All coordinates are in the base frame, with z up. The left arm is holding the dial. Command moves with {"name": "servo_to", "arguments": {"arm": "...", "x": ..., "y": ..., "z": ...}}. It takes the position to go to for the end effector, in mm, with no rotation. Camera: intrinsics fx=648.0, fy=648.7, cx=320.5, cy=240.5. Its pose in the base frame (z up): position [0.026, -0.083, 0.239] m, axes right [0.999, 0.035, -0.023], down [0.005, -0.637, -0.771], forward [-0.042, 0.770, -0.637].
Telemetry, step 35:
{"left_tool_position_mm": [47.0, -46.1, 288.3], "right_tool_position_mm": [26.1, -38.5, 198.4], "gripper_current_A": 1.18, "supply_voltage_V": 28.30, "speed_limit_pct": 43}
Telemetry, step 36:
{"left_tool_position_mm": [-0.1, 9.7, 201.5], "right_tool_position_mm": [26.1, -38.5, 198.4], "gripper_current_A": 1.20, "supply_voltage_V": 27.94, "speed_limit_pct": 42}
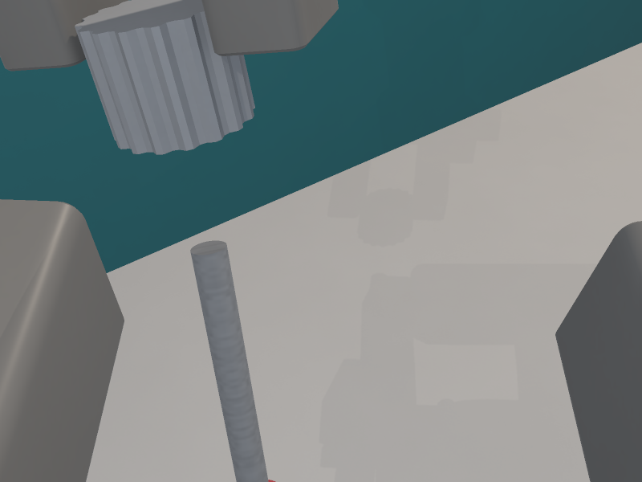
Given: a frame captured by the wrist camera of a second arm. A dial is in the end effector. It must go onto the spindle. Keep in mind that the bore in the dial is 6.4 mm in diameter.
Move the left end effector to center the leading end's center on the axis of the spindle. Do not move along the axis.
{"name": "servo_to", "arguments": {"arm": "left", "x": -0.2, "y": 9.7, "z": 201.5}}

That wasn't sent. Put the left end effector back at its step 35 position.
{"name": "servo_to", "arguments": {"arm": "left", "x": 47.0, "y": -46.1, "z": 288.3}}

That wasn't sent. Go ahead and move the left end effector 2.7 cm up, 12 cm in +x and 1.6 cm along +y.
{"name": "servo_to", "arguments": {"arm": "left", "x": 119.9, "y": 25.7, "z": 228.5}}
